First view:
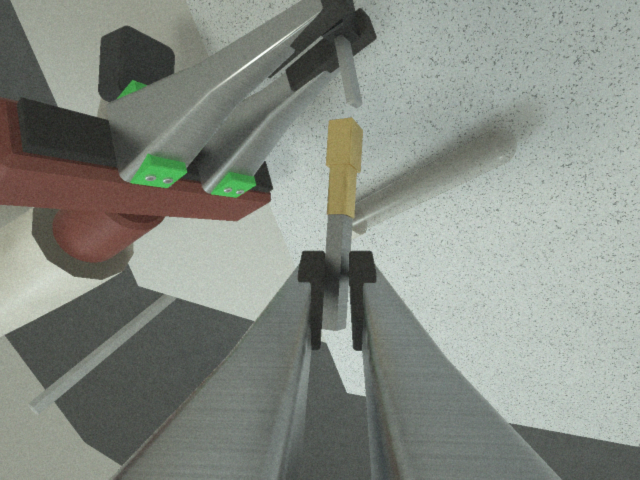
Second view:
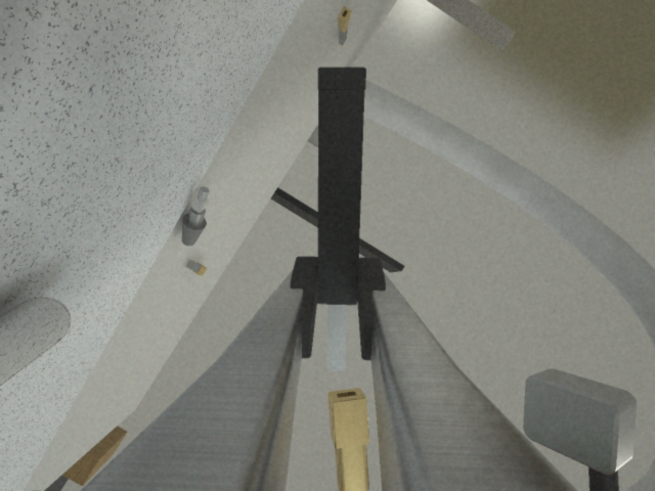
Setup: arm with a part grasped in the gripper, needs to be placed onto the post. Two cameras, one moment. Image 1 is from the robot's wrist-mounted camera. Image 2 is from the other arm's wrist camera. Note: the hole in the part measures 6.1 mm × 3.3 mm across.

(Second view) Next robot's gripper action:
Tilt the part's back end 6° to the left and 13° away from the viewer, pivoting on its leading end. Roll it 11° anticlockwise, as seen from its back end. Shift the part 4 mm to the left and 3 mm away from the viewer. Then push it straight on.

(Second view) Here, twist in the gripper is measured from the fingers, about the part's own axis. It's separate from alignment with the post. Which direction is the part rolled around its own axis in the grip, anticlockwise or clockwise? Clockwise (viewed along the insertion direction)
anticlockwise
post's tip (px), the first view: (355, 105)
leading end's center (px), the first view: (346, 124)
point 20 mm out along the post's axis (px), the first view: (366, 161)
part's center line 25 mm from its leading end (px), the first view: (341, 198)
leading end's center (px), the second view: (346, 394)
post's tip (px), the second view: (336, 370)
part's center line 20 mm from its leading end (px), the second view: (350, 454)
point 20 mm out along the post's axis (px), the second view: (335, 421)
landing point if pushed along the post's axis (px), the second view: (347, 376)
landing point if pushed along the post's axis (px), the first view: (342, 106)

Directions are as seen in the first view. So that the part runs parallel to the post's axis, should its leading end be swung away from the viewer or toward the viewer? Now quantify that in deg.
1° away
